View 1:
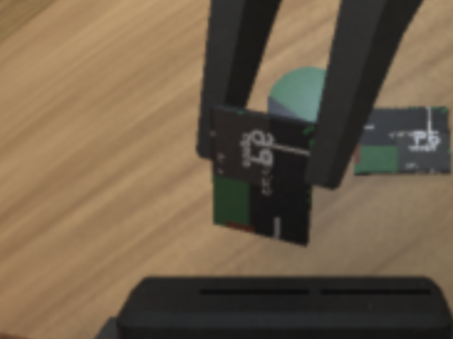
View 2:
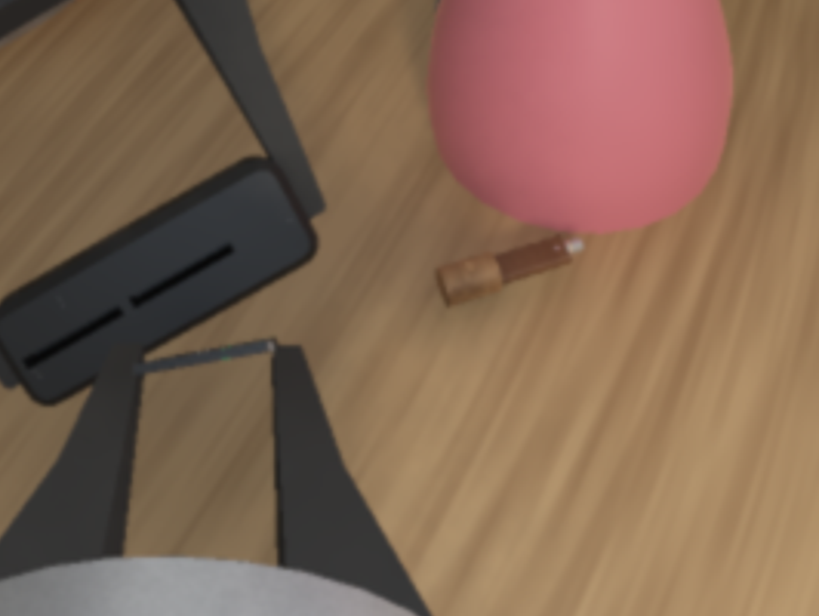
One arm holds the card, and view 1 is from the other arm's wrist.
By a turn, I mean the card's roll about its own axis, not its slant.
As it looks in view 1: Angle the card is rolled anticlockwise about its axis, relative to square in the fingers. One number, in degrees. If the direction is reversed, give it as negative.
+11.0
